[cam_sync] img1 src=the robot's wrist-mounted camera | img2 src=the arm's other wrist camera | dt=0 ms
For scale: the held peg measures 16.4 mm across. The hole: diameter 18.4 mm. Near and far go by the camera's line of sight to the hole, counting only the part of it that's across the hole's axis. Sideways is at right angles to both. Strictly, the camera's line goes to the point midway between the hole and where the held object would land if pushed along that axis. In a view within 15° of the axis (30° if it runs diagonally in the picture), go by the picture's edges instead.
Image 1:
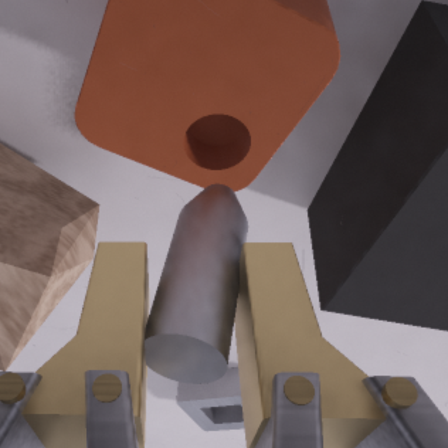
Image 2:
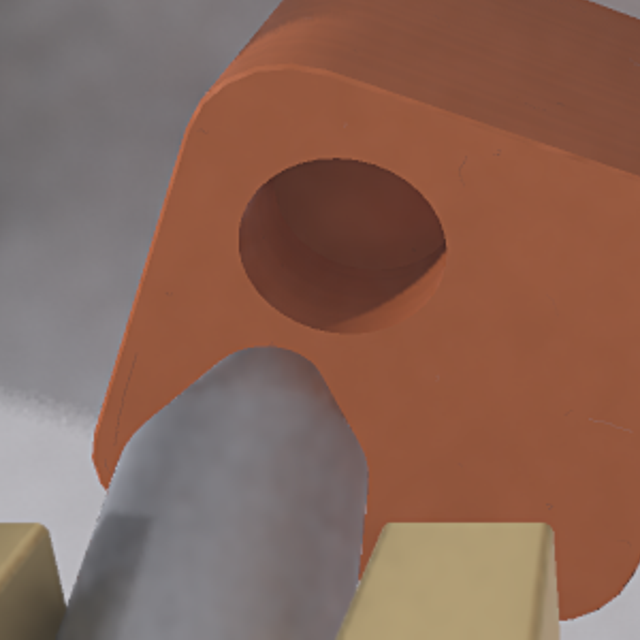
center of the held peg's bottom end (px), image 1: x=218, y=198
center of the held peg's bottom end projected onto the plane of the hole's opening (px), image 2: x=332, y=248
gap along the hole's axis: 21.7 mm
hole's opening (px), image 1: x=216, y=143
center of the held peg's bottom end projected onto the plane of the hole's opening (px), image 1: x=220, y=143
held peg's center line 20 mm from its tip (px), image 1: x=205, y=255
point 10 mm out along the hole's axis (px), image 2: x=316, y=308
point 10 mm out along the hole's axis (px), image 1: x=216, y=167
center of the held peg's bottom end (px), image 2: x=265, y=393
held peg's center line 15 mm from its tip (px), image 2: x=232, y=539
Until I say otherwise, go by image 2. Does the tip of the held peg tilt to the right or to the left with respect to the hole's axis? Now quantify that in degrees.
8° left
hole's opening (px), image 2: x=343, y=248
